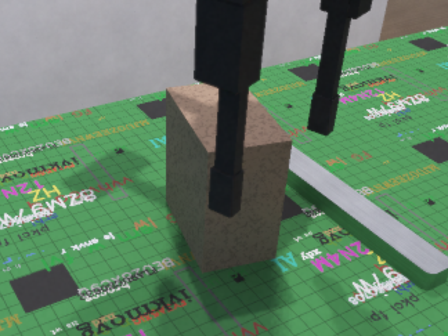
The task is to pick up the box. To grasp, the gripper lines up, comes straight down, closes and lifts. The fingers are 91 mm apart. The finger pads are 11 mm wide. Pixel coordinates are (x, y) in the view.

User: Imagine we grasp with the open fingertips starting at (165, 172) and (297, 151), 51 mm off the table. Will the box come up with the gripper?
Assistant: Yes.
